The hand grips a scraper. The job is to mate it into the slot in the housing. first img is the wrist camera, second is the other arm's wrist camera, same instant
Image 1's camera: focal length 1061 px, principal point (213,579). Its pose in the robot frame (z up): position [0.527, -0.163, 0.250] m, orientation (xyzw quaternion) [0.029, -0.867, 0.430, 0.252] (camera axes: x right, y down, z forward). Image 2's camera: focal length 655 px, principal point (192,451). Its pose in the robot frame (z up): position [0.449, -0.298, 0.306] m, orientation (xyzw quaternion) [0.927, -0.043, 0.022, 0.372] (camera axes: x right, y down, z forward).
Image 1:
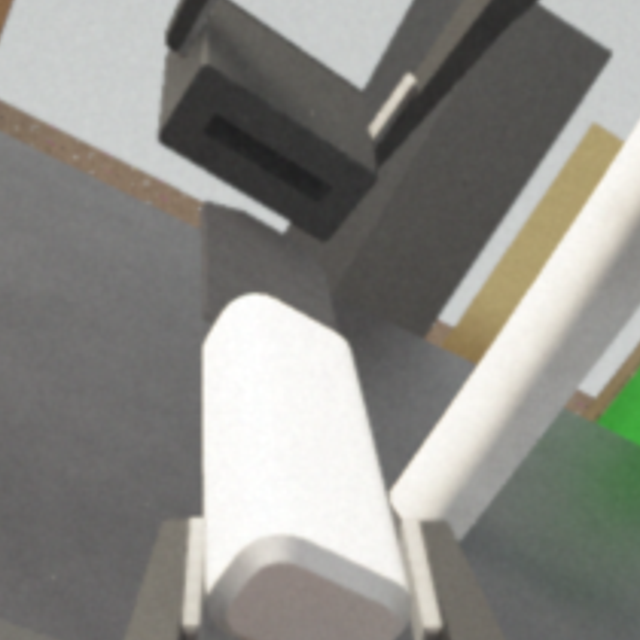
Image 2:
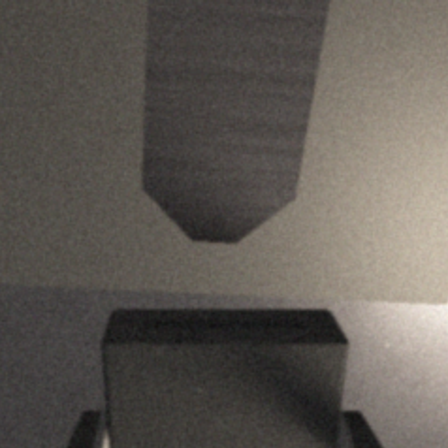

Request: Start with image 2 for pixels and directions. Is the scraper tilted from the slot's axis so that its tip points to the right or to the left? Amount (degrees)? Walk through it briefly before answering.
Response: Tip at (213,241)
30 mm back along its center line: (235,26)
If it were straight, that would be at (217,23)
The difference has a component of 18.3 px to the right
At about 7.24 px/mm, that's 18.3 / 7.24 = 2.5 mm
Its back end leans asin(2.5 / 30) = 5° that way, so its tip points to the left
Final answer: 5° left
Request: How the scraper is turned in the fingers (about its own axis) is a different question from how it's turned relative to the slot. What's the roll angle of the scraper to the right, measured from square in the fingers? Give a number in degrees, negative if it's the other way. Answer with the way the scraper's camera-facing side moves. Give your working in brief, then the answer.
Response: Across its tip, its midline runs from (191,240) to (235,242)
Square in the fingers, that would run from (195,245) to (231,238)
So it's rolled about 32° to the left
Final answer: -32
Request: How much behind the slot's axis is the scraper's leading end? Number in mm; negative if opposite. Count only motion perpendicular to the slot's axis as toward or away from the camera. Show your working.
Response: Image 2: tip at (213,241), slot at (223,324)
Image 1: tip at (260,222), slot at (268,159)
Let g be the gap along the axis, d the offset away from image 2's camera, and s the offset to the right in image 2
s ≈ -1.8 mm
In image 2 it looks 13.3 mm out along the axis: 0.95 g + 0.32 d = 13.3
In image 1 it looks -1.9 mm across the axis (right is positive): -0.63 d - 0.78 s = -1.9
Solving: g = 12.2 mm, d = 5.2 mm
Final answer: 5.2
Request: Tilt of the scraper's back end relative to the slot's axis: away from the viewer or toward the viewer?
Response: Toward
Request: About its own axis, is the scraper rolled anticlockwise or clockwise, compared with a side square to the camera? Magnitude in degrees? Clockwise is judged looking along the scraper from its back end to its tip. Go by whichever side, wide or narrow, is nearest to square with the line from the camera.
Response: 6° anticlockwise
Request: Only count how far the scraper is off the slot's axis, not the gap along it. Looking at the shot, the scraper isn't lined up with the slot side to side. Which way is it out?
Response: Left
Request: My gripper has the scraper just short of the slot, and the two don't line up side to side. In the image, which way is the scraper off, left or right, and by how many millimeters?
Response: Left, 1.8 mm
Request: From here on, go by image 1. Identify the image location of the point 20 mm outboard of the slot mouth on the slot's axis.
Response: (270,218)
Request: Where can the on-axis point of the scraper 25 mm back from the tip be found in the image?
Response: (267,278)
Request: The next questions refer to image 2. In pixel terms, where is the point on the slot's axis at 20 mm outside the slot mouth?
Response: (226,196)
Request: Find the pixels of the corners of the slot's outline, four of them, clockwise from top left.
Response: (145,320), (300,320), (303,328), (143,328)
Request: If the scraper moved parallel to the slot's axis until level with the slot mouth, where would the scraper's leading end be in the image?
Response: (212,313)
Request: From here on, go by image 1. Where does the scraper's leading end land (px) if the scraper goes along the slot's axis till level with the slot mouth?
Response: (259,187)
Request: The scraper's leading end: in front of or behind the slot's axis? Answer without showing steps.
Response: Behind
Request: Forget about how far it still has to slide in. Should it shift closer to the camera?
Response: Yes
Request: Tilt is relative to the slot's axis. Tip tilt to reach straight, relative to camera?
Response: 11° toward the camera.
